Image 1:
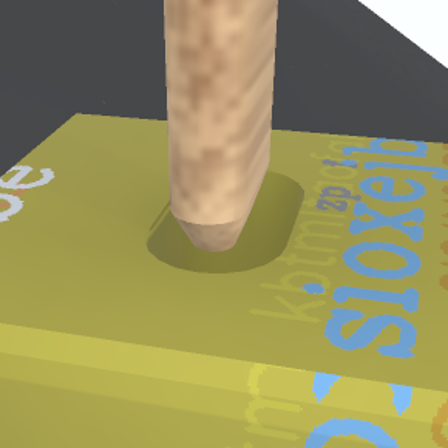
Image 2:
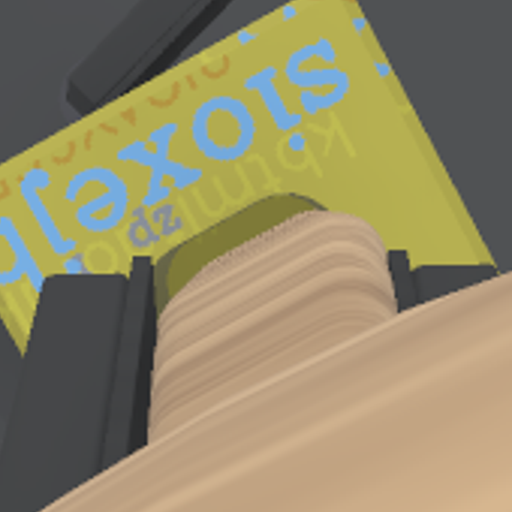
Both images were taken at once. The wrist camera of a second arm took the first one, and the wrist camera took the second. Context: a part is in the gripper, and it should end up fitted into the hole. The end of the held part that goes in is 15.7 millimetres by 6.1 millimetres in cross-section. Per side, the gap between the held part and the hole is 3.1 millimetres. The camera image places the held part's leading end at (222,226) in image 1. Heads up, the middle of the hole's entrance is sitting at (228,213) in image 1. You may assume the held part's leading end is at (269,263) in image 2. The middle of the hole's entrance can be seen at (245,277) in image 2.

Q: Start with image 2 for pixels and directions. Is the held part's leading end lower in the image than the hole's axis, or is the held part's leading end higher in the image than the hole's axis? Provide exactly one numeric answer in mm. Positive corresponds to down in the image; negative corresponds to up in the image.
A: -1.4

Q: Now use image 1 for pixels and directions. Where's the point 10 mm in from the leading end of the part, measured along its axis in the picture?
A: (223,112)

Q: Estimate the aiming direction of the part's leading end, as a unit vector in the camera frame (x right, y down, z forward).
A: [0.02, 0.79, 0.61]

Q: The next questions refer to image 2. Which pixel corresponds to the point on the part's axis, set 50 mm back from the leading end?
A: (271,293)

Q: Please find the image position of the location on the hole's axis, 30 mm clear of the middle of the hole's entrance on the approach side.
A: (239,295)

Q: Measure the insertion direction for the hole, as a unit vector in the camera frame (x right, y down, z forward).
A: [0.00, -0.13, 0.99]

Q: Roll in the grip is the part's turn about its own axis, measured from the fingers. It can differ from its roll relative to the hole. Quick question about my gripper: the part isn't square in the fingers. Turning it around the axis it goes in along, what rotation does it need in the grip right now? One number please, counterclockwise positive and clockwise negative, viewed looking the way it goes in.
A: -27°

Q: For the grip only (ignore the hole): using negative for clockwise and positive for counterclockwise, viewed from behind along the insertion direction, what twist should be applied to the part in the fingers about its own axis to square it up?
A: -27°

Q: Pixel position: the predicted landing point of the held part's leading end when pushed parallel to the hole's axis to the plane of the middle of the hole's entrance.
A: (269,263)

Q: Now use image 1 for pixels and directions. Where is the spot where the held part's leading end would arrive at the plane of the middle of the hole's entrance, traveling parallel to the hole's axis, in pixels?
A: (222,228)

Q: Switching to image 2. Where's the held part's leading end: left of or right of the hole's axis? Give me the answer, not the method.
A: Right

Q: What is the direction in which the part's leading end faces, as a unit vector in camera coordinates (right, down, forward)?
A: [0.00, -0.13, 0.99]

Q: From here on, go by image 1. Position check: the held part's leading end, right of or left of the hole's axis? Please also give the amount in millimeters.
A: Left, 0.6 mm
